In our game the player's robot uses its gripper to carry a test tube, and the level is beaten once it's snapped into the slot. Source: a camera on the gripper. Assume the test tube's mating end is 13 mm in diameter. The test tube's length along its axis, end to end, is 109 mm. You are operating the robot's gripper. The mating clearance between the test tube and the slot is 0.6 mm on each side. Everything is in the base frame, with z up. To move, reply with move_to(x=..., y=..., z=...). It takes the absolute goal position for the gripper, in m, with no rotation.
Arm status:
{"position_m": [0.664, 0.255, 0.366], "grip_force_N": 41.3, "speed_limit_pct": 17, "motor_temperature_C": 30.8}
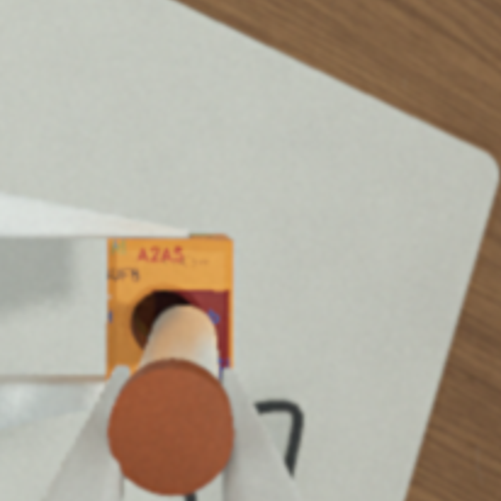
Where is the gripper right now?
[0.664, 0.255, 0.366]

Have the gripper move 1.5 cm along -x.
move_to(x=0.649, y=0.255, z=0.366)
